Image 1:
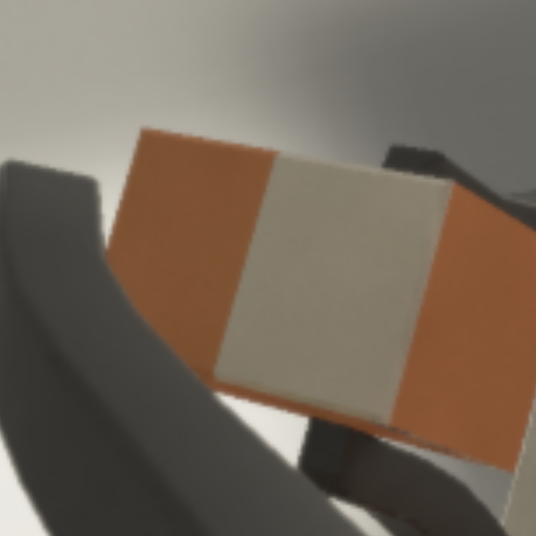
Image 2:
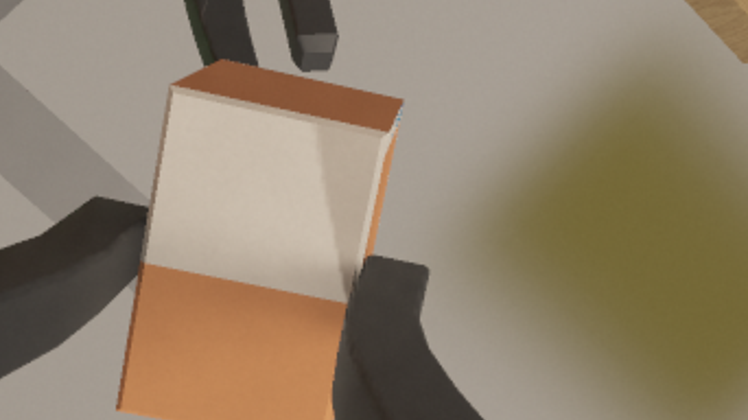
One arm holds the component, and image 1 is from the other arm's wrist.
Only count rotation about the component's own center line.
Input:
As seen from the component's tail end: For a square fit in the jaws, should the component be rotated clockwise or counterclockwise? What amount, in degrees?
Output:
0 deg

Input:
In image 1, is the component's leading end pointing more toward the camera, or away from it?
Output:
toward
